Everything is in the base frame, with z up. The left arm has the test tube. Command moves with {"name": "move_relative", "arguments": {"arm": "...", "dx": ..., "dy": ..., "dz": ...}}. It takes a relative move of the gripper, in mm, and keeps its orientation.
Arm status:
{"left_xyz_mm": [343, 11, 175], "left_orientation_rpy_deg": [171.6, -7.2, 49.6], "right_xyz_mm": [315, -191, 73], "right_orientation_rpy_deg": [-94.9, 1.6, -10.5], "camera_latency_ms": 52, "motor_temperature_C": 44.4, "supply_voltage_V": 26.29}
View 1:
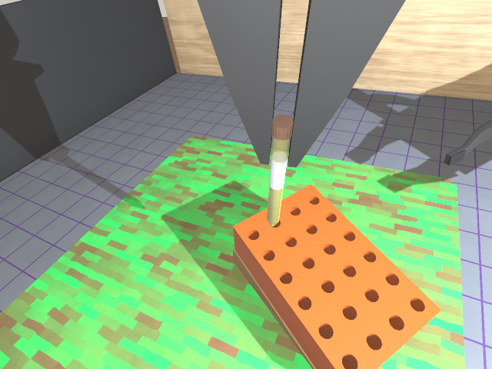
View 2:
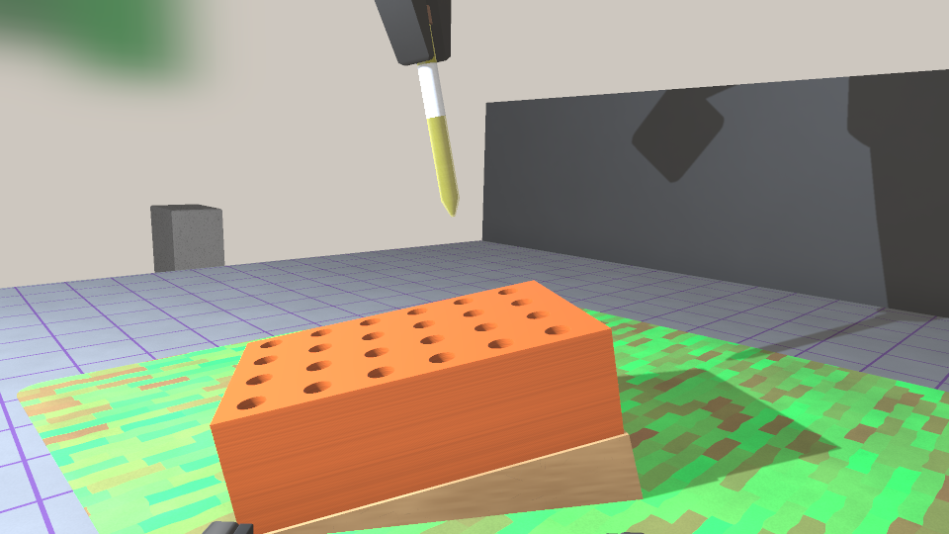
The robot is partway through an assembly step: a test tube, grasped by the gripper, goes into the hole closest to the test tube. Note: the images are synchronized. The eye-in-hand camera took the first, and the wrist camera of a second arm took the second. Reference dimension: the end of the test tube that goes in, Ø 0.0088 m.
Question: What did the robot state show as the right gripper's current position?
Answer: [315, -191, 73]

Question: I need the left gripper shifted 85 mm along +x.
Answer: {"name": "move_relative", "arguments": {"arm": "left", "dx": 85, "dy": 0, "dz": 0}}
